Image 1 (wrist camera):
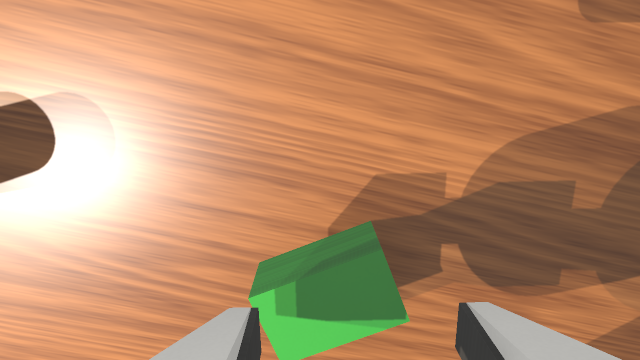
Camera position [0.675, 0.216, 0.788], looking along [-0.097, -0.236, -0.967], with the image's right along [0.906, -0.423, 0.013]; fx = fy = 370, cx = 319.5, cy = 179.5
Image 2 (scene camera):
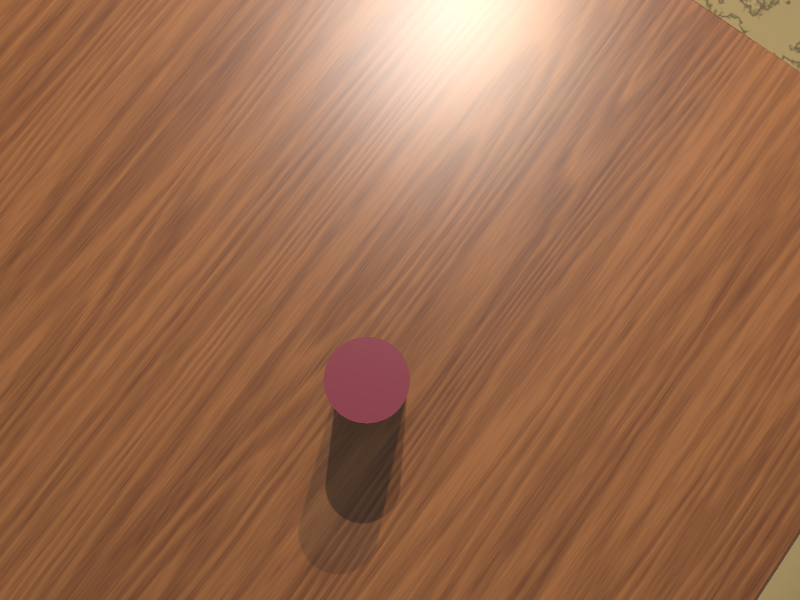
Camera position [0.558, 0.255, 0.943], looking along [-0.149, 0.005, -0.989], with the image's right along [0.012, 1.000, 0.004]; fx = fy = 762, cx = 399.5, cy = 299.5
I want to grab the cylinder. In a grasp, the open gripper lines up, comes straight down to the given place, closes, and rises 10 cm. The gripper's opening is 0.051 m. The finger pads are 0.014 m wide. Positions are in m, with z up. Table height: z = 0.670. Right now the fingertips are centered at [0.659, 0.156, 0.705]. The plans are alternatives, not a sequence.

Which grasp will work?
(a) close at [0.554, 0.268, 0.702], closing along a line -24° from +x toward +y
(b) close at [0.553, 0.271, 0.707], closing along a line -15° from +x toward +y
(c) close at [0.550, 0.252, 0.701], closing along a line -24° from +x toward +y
(c)

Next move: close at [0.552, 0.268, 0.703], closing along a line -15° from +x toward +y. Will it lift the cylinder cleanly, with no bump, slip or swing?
No

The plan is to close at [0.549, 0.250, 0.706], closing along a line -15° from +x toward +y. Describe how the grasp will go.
It's held firmly, and lifts cleanly.

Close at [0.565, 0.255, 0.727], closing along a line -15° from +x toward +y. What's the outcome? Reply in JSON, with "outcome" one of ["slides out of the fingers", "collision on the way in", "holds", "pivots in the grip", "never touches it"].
{"outcome": "never touches it"}

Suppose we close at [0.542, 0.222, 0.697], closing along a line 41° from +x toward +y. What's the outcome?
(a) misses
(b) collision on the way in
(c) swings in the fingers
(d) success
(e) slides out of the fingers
b

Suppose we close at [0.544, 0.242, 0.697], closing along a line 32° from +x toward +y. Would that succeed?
Yes

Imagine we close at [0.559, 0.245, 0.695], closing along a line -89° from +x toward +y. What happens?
It's held firmly, and lifts cleanly.

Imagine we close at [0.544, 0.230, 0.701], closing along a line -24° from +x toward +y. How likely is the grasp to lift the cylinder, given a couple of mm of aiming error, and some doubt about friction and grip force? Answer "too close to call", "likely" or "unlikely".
too close to call

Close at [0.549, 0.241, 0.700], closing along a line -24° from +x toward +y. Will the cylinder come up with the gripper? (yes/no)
yes

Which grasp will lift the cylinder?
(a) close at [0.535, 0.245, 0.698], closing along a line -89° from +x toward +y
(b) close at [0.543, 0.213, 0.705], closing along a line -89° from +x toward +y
(a)
